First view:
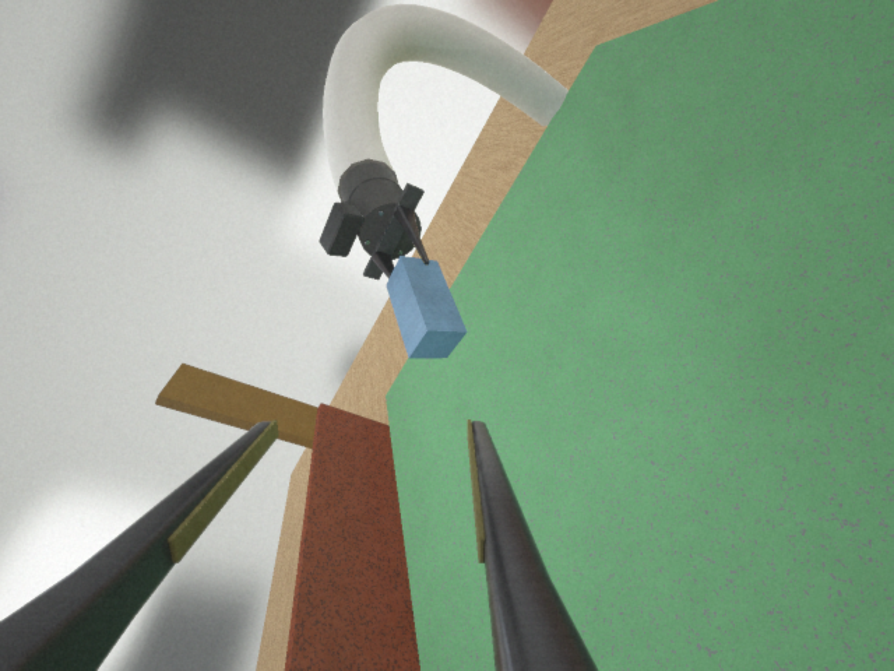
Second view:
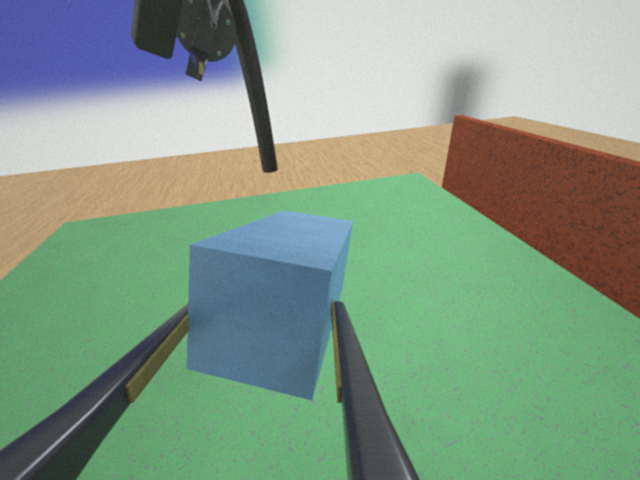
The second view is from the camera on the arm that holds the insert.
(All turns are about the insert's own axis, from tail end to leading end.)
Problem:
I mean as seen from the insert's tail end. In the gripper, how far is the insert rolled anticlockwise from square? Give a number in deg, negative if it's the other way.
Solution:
-8
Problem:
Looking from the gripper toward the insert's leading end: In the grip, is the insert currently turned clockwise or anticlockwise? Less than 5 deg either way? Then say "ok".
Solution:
Clockwise
